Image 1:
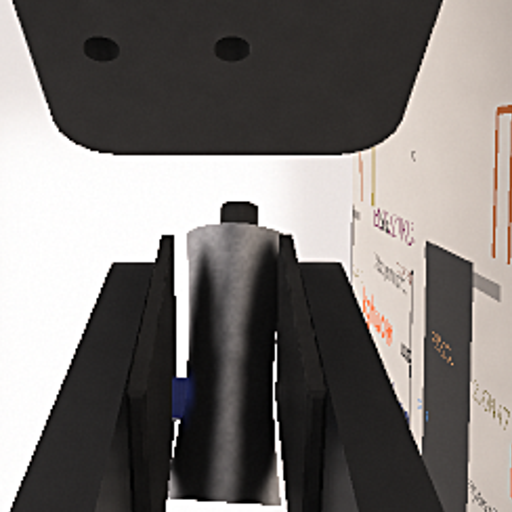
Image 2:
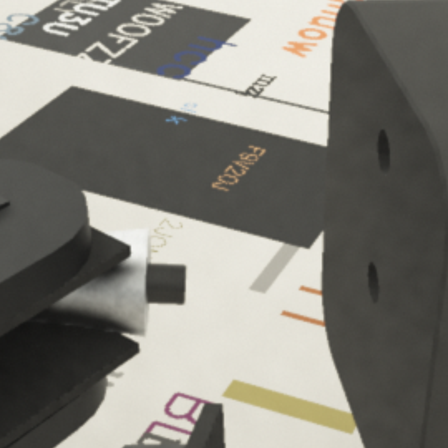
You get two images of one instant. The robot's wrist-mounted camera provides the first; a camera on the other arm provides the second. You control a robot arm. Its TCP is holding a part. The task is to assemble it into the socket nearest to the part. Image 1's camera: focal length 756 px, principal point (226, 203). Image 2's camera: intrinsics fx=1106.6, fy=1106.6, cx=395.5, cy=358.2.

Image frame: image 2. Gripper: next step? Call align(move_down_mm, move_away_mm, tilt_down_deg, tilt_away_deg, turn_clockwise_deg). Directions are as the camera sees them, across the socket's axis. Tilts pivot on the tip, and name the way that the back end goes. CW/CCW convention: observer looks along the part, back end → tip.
align(2.0, -4.4, 8, -5, 0)
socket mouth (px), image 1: (232, 49)
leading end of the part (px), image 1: (239, 206)
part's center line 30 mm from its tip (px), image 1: (225, 442)
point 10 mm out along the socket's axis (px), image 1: (232, 105)
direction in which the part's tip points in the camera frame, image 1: [0.06, -0.93, 0.35]
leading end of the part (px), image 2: (185, 284)
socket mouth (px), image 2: (373, 282)
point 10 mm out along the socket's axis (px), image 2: (296, 290)
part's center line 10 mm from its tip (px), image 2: (104, 281)
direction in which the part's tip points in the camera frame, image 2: [0.98, 0.04, 0.18]
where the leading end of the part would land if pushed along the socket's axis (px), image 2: (363, 268)
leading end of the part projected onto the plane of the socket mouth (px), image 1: (238, 70)

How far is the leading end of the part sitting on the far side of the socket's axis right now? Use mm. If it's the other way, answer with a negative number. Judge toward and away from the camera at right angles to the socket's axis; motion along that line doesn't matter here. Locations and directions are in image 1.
5

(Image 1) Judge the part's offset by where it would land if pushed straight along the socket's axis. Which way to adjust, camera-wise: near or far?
Near.
